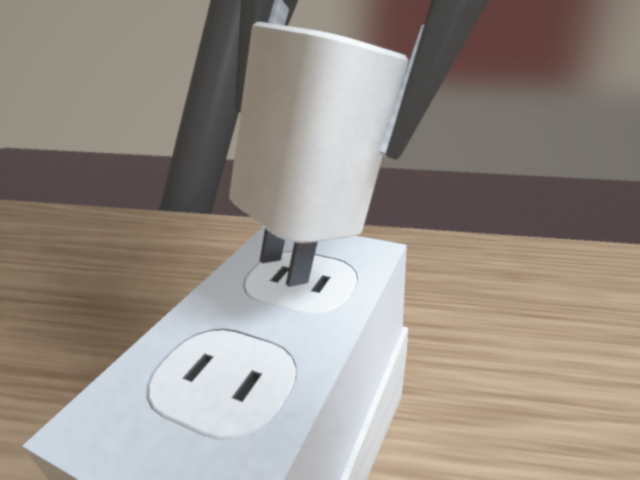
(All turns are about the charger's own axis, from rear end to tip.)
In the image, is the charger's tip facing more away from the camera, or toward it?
Away
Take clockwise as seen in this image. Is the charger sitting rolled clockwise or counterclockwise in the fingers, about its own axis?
Clockwise
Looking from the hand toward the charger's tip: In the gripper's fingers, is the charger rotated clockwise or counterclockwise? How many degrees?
26 degrees clockwise
